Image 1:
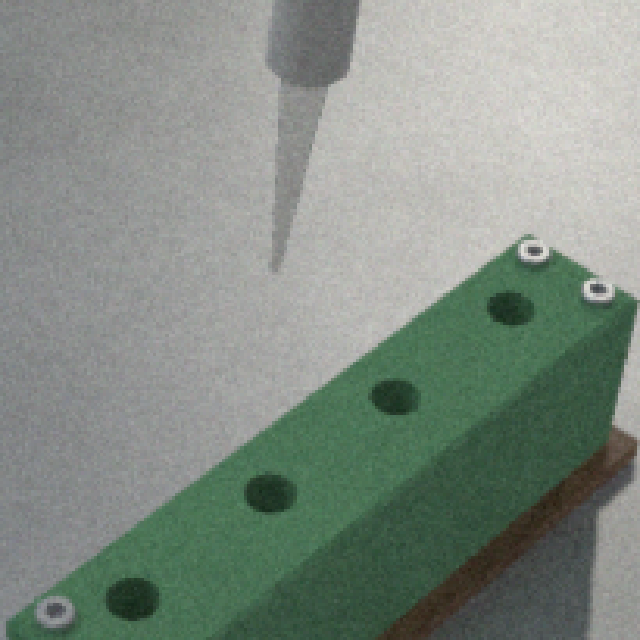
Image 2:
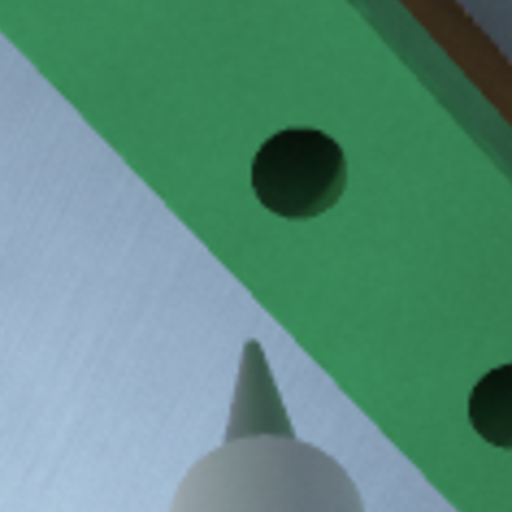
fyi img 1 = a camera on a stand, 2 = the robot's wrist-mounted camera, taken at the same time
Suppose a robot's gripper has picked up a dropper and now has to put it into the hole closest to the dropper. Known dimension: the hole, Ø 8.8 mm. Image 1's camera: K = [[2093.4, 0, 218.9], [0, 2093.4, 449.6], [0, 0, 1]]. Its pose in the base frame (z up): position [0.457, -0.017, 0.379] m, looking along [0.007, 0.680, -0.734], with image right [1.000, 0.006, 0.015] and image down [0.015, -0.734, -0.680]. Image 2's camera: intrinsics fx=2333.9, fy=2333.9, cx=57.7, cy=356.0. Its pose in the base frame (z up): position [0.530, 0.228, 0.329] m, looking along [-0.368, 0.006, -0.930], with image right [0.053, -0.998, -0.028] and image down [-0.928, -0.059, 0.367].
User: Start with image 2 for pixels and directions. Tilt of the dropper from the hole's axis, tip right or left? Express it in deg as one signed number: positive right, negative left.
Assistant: +1
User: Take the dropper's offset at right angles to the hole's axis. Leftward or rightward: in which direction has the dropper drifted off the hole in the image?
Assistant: Leftward
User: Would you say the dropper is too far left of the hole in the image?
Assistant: Yes
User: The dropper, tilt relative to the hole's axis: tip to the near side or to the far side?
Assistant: Far side
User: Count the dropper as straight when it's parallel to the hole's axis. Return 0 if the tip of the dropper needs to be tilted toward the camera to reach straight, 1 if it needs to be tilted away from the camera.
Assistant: 0
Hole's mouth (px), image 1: (270, 493)
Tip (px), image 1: (274, 270)
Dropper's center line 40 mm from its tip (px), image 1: (309, 46)
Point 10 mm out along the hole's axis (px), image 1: (272, 451)
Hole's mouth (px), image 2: (299, 173)
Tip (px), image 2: (252, 348)
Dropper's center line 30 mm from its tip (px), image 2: (263, 485)
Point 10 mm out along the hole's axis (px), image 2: (307, 207)
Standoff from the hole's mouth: 43.0 mm
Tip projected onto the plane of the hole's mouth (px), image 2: (228, 176)
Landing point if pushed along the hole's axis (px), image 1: (265, 464)
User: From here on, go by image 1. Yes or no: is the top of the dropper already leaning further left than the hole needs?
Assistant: no
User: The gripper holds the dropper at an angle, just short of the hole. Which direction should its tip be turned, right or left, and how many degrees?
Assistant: Right, 5 degrees
